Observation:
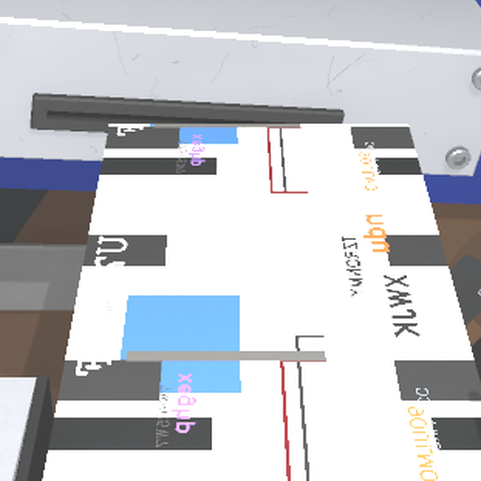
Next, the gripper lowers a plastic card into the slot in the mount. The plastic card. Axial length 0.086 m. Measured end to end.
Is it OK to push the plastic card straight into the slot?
Not yet. Swing the plastic card's back end 8° right and 3° farther from the camera, pivoting on its tip. Roll it 9° clockwise, as seen from its back end. Move the plastic card 12.0 mm left and 3.5 mm farther from the camera. Then guide it straight in.
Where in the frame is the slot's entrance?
[191, 121]
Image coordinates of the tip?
[258, 125]
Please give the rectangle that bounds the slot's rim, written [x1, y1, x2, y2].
[48, 110, 326, 132]
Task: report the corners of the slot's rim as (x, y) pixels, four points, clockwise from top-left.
[49, 110], [326, 124], [324, 132], [48, 119]
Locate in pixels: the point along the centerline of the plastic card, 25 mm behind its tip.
[262, 213]
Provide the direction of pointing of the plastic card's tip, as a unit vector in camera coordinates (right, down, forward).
[0.00, -0.47, 0.88]
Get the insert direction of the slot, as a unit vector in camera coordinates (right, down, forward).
[-0.15, -0.49, 0.86]
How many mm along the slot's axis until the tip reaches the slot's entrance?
11.0 mm
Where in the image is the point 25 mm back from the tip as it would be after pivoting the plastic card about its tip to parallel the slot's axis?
[286, 215]
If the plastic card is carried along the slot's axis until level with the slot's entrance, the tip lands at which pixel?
[248, 91]
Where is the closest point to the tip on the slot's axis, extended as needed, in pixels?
[198, 156]
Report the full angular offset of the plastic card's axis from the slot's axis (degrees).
9
